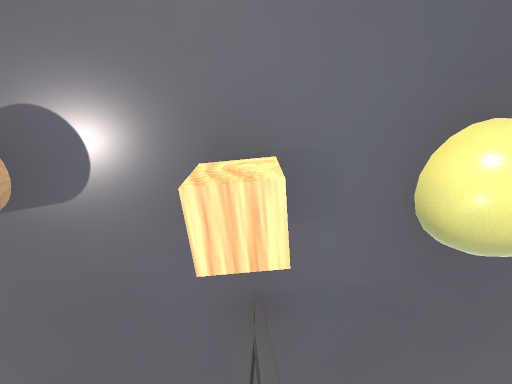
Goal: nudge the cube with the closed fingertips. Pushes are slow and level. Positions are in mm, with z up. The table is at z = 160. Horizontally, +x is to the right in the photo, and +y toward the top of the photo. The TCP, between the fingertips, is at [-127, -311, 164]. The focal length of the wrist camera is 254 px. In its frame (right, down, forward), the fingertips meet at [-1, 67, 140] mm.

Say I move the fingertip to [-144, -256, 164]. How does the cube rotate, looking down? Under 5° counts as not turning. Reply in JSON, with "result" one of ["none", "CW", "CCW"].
{"result": "CW"}

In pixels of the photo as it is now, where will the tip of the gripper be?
[217, 224]

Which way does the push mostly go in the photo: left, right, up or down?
up

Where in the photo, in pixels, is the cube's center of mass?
[240, 210]

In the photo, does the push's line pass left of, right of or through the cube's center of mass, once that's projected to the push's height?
Left of it
